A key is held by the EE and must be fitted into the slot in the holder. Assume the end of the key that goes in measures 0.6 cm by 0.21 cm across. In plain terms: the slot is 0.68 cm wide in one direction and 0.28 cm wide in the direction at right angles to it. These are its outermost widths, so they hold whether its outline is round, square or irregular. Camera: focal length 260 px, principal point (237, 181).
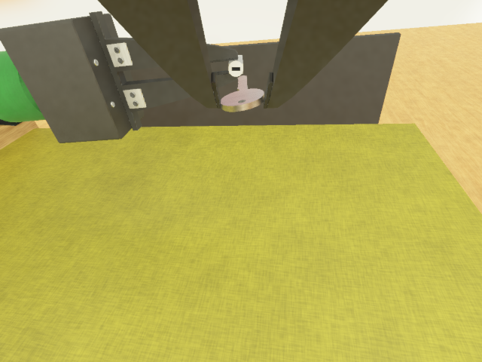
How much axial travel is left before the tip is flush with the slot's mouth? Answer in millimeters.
Can't tell exactly from nearly end-on: about 38 to 62 mm. A look from the side would settle it.
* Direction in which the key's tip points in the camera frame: [0.02, -0.59, 0.81]
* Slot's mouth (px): (235, 68)
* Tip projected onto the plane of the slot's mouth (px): (241, 63)

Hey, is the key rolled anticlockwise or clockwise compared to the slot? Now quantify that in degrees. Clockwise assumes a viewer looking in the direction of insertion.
Hard to tell from this view: somewhere between 9° clockwise and 23° anticlockwise. I'd look again from closer, or from another side.

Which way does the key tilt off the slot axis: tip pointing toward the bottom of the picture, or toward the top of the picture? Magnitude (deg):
0°

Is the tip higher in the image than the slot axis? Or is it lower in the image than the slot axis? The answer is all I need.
Higher
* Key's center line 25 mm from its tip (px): (242, 88)
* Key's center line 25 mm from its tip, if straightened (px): (243, 88)

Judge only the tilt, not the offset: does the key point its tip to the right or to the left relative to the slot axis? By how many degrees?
Right, 1°
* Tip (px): (242, 77)
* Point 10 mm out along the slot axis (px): (235, 72)

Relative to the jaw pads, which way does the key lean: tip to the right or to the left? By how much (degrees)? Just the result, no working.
0°

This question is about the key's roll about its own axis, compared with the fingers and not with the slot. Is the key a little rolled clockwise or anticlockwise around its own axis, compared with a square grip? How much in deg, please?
Can't tell exactly from this view: probably between 16° clockwise and 16° anticlockwise. A closer look or another angle would help.
